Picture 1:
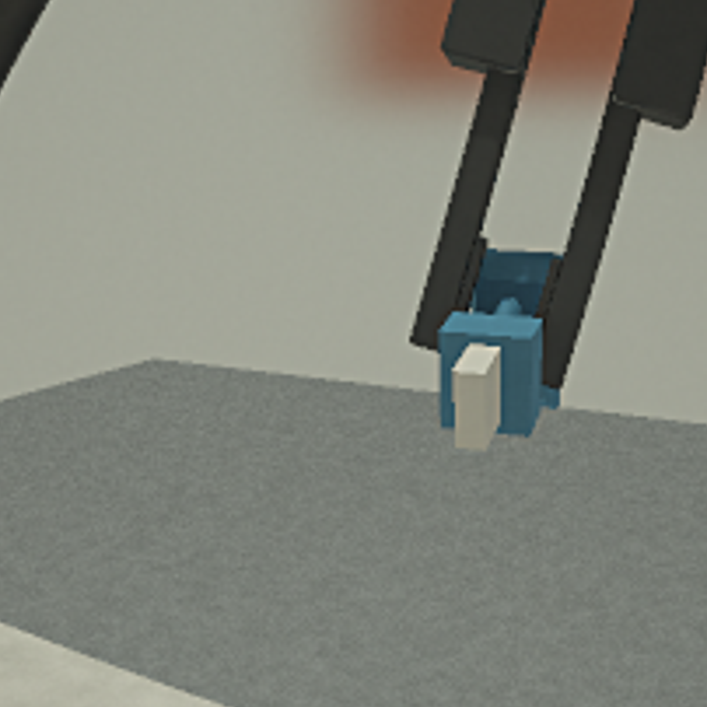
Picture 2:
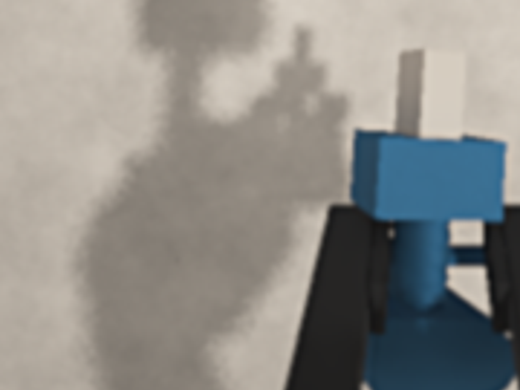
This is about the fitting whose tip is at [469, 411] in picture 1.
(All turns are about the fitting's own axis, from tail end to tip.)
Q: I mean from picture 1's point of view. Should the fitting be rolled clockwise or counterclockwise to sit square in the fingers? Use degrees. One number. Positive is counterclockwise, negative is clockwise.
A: -15
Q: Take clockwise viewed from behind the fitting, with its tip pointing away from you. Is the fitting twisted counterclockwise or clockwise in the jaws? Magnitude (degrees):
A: 15° clockwise
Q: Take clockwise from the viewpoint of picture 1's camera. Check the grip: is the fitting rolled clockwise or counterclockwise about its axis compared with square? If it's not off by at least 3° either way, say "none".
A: Counterclockwise
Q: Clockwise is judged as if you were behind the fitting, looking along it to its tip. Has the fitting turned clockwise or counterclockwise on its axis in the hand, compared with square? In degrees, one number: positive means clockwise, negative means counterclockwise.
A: +15
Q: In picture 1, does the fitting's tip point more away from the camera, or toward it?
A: Toward
